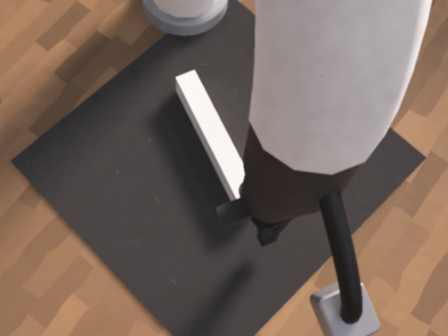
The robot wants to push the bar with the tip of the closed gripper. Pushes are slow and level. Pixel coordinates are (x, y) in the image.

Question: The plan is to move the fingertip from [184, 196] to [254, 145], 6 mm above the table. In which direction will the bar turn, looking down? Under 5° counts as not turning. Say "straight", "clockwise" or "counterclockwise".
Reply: counterclockwise
